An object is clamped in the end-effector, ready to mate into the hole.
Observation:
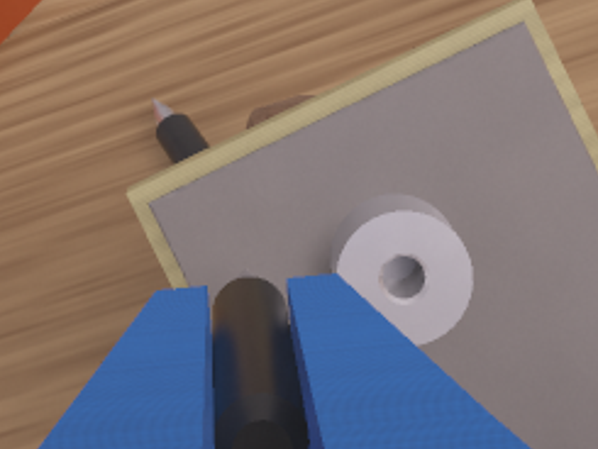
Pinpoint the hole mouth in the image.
[404, 278]
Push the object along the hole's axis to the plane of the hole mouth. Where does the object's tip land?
[245, 264]
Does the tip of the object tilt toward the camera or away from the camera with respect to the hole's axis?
toward
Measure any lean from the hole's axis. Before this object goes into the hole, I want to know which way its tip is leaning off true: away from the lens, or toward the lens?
Toward the lens
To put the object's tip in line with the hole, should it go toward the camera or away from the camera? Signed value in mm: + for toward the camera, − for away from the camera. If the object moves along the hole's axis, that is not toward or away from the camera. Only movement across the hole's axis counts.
-8.5
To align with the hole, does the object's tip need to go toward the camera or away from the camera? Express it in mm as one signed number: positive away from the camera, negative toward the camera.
+8.5
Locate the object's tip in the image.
[245, 272]
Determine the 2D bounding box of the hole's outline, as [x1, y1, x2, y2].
[383, 257, 426, 300]
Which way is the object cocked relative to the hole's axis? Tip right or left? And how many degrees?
0.3° left
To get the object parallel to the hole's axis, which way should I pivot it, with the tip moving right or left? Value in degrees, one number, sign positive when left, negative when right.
-0.3
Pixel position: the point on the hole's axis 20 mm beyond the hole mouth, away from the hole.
[427, 327]
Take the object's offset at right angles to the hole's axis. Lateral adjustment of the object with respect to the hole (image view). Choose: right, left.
Right
